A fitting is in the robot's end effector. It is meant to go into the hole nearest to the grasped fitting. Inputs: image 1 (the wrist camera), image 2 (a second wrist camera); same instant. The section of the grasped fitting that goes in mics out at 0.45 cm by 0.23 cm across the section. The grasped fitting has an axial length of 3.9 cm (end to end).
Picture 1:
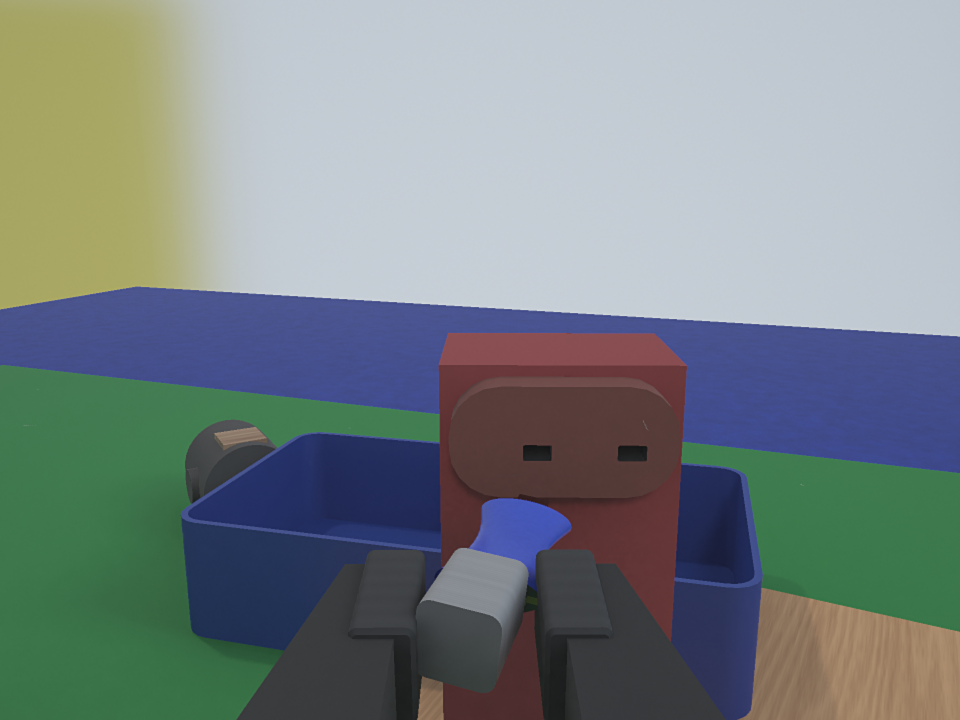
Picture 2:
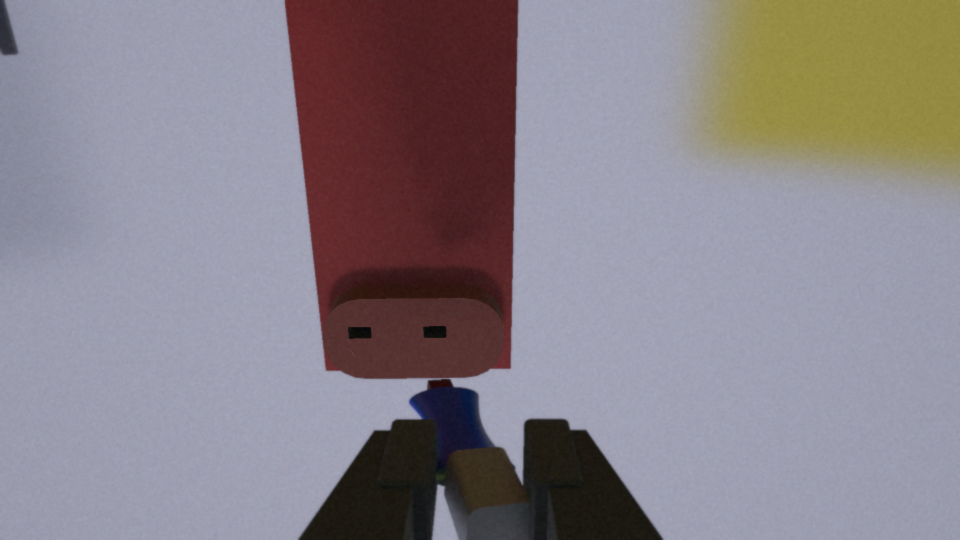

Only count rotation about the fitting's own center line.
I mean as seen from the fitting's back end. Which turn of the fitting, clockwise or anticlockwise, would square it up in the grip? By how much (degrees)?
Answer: 6 deg anticlockwise
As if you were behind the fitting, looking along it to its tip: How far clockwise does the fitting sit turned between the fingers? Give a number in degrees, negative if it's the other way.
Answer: 6
